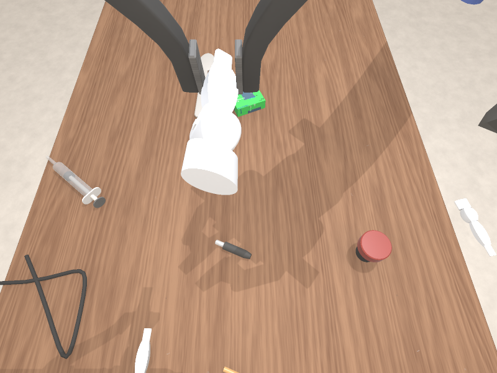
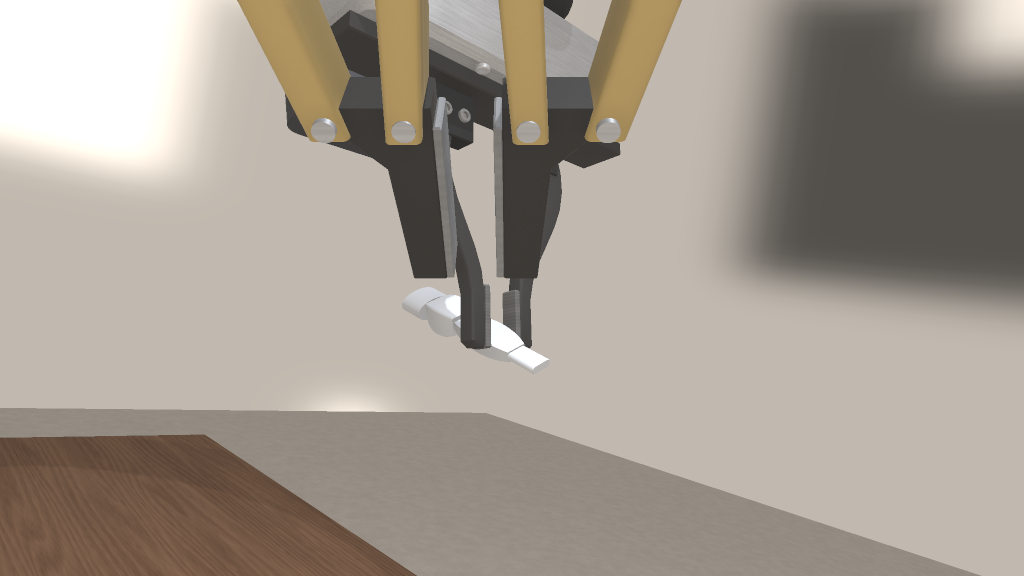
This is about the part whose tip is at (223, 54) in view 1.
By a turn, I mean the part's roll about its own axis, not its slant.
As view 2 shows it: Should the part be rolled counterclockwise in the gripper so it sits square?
no
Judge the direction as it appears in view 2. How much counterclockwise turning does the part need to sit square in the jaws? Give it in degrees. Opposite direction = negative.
-30
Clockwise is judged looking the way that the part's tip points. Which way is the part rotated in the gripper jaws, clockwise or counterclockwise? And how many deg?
clockwise, 30°
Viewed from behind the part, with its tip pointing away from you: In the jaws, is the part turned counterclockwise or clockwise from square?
clockwise
